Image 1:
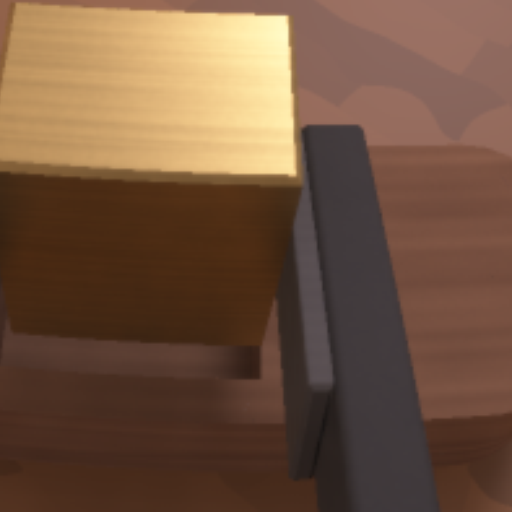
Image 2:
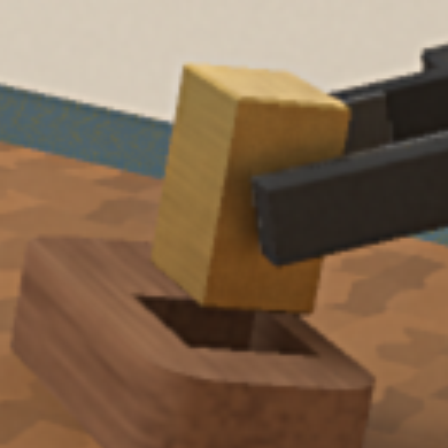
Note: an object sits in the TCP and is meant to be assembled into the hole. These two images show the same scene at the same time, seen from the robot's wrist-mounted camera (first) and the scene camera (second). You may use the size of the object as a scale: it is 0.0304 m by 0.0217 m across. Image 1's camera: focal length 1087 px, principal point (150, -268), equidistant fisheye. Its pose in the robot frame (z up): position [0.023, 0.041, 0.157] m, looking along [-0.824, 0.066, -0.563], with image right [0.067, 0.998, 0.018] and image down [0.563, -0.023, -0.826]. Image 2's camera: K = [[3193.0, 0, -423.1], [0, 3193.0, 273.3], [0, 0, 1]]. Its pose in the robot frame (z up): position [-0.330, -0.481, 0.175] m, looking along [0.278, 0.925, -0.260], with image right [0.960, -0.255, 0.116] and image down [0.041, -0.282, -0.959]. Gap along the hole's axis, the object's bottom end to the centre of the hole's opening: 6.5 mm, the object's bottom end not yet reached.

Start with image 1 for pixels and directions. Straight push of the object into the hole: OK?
Yes. It's lined up and straight, so guide it straight in.

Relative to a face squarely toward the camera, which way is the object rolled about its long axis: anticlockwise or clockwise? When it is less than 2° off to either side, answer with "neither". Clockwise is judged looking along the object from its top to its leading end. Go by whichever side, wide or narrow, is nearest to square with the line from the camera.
neither
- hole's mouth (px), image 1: (129, 287)
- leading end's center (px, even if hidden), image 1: (140, 269)
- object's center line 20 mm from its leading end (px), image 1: (143, 190)
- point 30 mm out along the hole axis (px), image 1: (130, 170)
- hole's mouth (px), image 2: (224, 325)
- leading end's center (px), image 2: (229, 290)
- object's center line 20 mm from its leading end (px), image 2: (247, 188)
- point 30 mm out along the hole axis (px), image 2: (251, 172)
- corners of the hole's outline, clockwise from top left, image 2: (130, 294), (257, 303), (322, 357), (189, 347)
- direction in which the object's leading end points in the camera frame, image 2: [-0.12, 0.96, 0.26]
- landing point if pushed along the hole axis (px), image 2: (223, 322)
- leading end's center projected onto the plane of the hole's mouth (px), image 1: (140, 291)
